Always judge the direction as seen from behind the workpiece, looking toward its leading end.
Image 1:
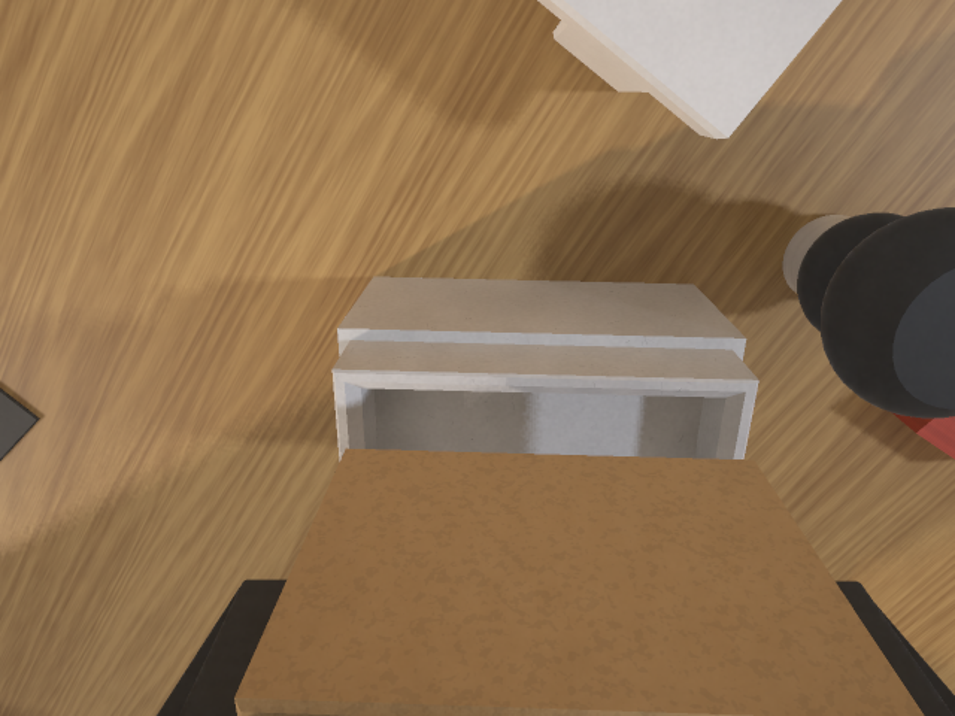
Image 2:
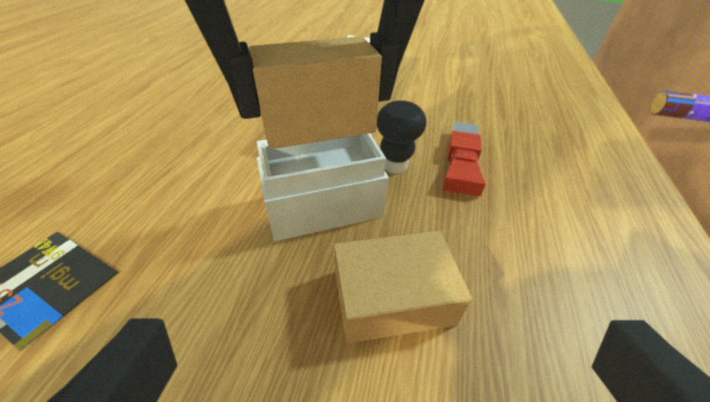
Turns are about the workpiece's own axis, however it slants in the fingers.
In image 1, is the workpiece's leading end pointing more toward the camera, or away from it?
away
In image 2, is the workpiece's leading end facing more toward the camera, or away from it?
away
